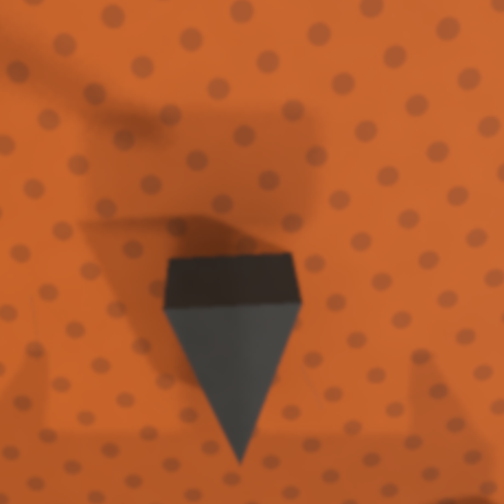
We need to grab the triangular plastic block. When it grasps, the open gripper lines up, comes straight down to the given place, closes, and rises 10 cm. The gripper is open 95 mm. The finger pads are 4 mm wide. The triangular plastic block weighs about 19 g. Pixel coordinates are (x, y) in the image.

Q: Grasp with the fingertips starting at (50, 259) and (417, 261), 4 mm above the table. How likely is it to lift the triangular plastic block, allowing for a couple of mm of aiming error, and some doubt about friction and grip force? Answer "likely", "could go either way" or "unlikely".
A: could go either way
